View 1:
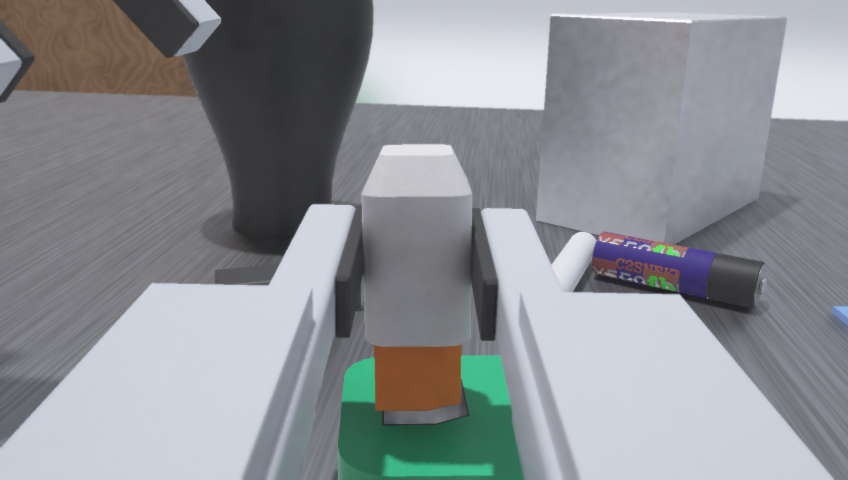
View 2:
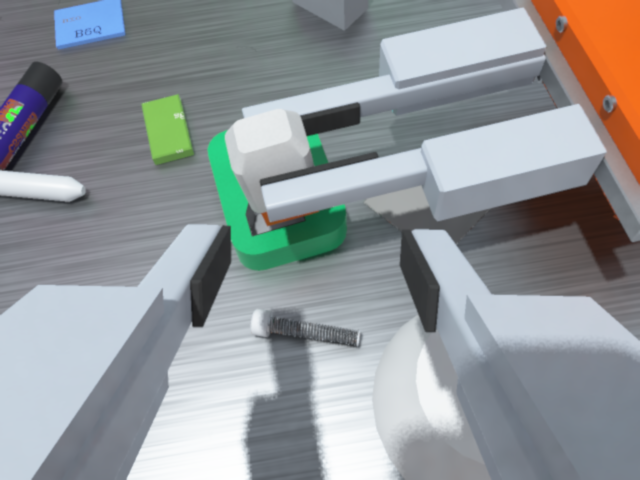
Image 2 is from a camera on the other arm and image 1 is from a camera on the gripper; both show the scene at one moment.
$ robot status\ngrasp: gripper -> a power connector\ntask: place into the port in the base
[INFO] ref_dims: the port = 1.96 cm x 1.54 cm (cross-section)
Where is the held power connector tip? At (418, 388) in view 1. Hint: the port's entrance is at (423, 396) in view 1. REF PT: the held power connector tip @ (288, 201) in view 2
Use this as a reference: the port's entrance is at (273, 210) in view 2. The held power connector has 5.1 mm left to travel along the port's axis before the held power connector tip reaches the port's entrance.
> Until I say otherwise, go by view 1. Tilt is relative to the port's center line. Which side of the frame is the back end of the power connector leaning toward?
Left

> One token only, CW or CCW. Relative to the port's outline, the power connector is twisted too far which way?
CW

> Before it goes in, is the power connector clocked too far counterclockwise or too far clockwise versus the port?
clockwise

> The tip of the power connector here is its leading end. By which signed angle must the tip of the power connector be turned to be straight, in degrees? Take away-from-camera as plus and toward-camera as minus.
+5°

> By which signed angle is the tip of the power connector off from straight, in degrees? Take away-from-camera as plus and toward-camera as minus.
-5°

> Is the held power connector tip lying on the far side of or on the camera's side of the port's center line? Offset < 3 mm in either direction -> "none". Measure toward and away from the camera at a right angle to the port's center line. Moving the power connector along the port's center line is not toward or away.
camera's side

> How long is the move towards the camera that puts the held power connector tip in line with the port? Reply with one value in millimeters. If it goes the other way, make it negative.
-6.0

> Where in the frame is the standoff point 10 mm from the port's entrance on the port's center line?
(425, 349)

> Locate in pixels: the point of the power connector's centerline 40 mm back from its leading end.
(417, 172)

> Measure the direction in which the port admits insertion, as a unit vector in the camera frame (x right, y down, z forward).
[-0.02, 0.95, 0.31]

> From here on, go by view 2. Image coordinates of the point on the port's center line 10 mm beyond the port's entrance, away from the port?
(269, 196)

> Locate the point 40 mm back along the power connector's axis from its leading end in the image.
(264, 138)

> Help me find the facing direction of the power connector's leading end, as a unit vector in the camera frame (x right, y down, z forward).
[0.13, 0.40, 0.91]

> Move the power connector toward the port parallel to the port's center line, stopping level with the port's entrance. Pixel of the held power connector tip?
(289, 208)

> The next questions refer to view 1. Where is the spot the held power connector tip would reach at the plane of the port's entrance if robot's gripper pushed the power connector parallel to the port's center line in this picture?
(418, 412)
